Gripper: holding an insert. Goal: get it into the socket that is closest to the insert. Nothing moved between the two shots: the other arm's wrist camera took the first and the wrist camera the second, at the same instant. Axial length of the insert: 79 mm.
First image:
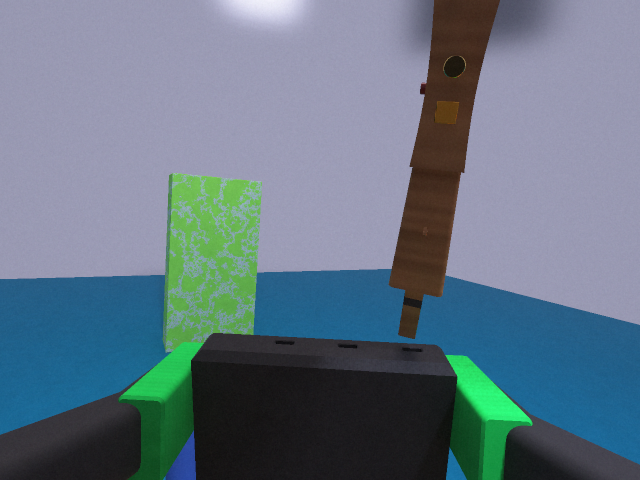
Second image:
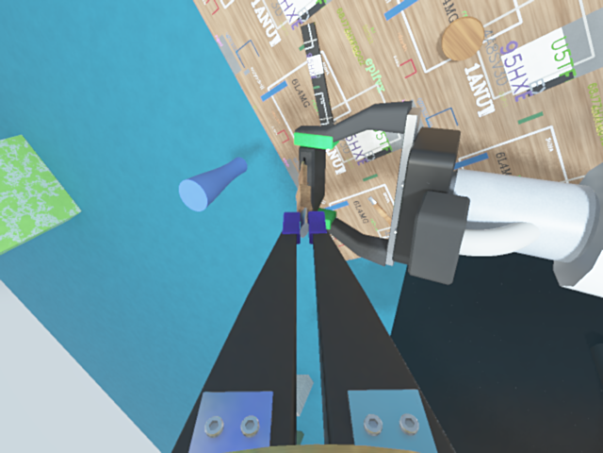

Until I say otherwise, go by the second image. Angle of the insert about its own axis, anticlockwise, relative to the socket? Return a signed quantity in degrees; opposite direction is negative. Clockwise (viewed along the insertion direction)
-16

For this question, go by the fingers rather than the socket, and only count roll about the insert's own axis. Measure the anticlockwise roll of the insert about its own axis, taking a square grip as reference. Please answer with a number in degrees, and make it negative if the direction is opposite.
-16

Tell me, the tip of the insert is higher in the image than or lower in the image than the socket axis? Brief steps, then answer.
Tip at (302, 163), socket at (304, 160)
Gap along the axis ≈ 2.9 mm
Pushed straight in, it lands at (303, 162)
Its miss has a component of 1.9 px toward the bottom of the picture
Scale that way ≈ 1.35 px/mm
Offset = 1.9 / 1.35 = 1.4 mm
=> lower
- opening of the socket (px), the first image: (412, 349)
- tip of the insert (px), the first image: (406, 335)
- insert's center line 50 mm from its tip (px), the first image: (449, 98)
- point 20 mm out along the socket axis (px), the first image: (419, 262)
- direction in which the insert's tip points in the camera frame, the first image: [-0.01, 0.88, 0.47]
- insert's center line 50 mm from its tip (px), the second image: (303, 200)
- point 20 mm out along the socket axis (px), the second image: (295, 172)
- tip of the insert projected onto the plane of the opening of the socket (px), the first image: (405, 347)

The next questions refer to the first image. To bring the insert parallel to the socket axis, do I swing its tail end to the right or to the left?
left

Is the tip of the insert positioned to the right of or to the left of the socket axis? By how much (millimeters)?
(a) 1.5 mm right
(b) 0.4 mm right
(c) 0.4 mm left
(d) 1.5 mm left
d

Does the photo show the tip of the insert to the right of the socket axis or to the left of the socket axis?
left
